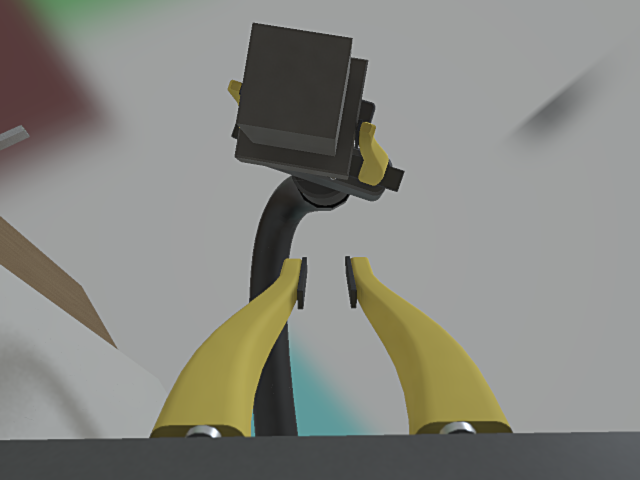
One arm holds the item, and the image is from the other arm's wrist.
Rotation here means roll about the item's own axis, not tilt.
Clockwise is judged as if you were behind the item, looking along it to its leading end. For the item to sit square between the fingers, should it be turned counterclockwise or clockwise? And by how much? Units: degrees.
Counterclockwise, 9 deg
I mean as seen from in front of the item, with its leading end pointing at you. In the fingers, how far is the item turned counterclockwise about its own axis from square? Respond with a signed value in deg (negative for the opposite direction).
9
